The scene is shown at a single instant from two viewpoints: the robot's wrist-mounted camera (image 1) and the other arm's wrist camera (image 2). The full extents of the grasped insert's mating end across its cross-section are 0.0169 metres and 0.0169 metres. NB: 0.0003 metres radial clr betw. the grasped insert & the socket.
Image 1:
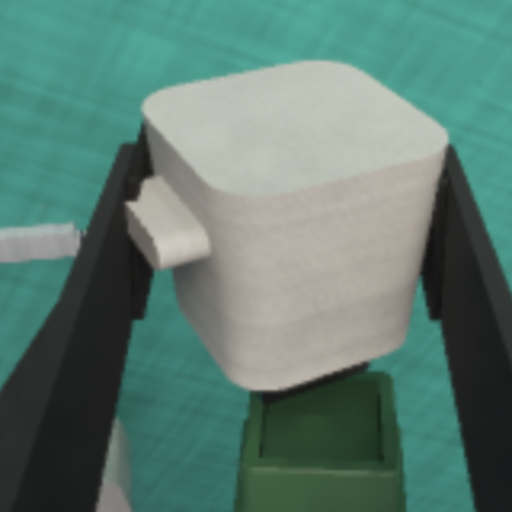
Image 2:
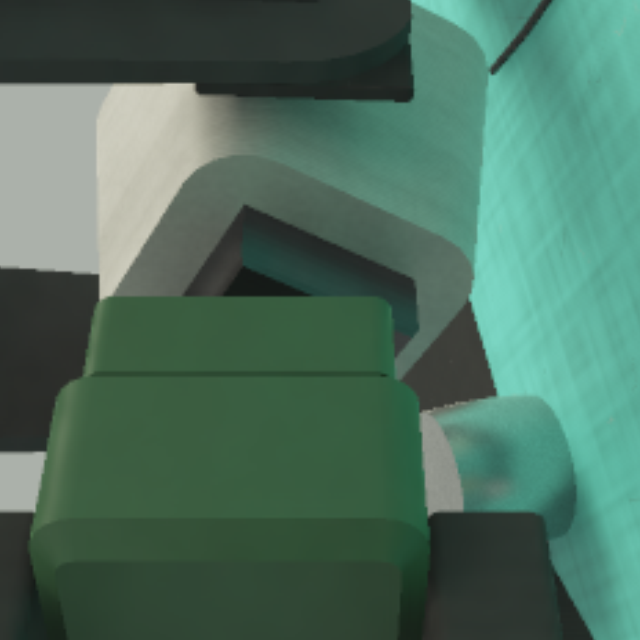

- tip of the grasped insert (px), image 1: [289, 356]
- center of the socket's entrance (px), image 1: [321, 416]
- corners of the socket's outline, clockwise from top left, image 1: [266, 375], [379, 379], [383, 461], [258, 457]
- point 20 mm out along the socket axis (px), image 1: [324, 301]
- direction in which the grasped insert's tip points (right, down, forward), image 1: [0.00, 0.93, 0.36]
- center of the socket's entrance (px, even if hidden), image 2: [247, 397]
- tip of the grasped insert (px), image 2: [282, 363]
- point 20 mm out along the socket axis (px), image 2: [255, 233]
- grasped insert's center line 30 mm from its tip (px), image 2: [288, 153]
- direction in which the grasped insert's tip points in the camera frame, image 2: [0.00, 0.66, -0.75]
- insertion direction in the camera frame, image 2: [0.00, 0.66, -0.75]
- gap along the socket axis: 8.6 mm
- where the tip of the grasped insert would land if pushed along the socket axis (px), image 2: [280, 439]
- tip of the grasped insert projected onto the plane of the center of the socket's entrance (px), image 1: [289, 403]
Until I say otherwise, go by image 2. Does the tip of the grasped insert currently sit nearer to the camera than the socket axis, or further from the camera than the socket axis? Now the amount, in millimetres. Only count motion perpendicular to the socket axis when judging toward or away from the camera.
further, 4.7 mm
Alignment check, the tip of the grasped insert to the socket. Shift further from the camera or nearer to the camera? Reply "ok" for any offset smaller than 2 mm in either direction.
nearer
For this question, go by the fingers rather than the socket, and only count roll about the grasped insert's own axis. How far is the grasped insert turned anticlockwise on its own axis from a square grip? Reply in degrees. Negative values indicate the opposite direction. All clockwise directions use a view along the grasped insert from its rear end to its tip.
27
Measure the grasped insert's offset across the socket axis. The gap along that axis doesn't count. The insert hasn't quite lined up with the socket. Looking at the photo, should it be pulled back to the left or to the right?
It should be pulled back to the left.
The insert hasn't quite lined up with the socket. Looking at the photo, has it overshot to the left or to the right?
It has overshot to the right.
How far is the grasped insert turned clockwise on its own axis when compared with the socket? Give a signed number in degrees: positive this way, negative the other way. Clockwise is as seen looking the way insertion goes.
-30
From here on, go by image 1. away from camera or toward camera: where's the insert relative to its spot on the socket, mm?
away from camera, 2.6 mm
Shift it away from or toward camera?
Toward
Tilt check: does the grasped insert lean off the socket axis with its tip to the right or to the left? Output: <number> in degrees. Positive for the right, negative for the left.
0
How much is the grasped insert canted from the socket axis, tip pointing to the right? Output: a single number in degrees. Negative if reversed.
0
